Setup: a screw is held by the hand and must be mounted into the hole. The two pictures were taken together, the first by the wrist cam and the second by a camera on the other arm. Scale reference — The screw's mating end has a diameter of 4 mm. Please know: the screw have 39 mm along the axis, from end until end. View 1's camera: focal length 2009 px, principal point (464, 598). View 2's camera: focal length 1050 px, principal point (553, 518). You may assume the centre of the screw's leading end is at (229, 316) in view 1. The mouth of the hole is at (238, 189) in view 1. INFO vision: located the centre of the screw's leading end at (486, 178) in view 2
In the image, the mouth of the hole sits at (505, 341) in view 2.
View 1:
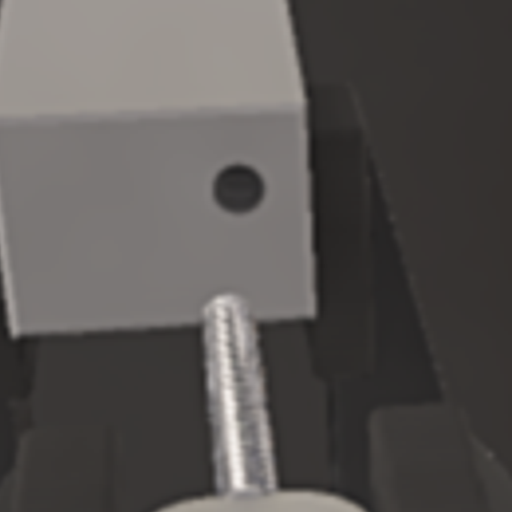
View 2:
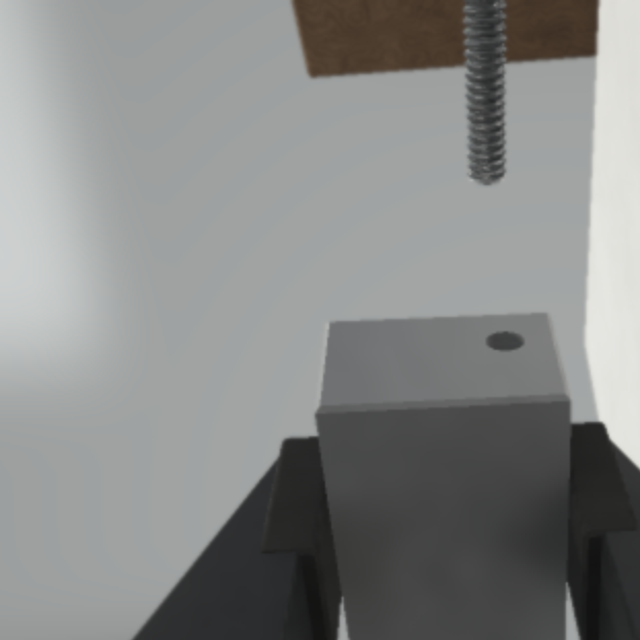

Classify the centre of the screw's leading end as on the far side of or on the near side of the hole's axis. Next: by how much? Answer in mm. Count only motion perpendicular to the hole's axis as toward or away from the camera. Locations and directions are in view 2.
Near side, 2.4 mm
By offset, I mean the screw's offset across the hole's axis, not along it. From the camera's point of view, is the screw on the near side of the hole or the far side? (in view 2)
The near side.
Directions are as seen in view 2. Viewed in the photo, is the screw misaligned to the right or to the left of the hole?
Left
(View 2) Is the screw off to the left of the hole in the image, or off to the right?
It's off to the left.
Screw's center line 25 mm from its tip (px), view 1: (246, 485)
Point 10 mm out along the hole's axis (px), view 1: (243, 237)
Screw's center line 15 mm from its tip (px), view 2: (484, 17)
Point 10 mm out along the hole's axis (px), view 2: (503, 258)
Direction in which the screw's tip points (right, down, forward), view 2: [-0.02, 0.78, 0.62]
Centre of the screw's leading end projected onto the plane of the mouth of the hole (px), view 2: (491, 351)
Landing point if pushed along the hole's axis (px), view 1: (220, 215)
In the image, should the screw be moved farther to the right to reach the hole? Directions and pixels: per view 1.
Yes
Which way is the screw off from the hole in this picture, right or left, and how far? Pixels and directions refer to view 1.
Left, 1.7 mm
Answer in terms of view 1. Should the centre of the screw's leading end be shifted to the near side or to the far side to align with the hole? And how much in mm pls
Near side, 2.3 mm
